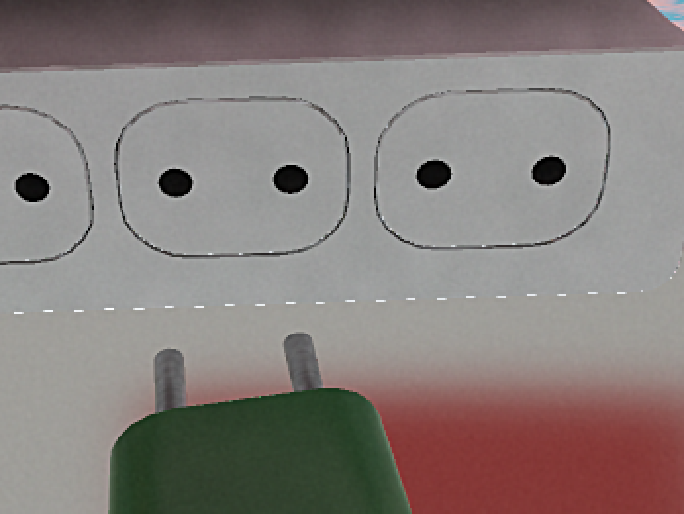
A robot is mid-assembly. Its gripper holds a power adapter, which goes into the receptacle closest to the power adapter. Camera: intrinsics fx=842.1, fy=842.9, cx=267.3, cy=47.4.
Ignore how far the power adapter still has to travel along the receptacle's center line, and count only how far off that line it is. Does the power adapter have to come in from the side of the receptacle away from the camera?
Yes

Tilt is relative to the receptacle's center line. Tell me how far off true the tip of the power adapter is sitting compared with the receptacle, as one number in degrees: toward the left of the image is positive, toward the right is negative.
7°

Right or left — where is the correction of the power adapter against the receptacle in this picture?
Left

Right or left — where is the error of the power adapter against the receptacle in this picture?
Right

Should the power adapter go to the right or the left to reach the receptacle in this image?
The left
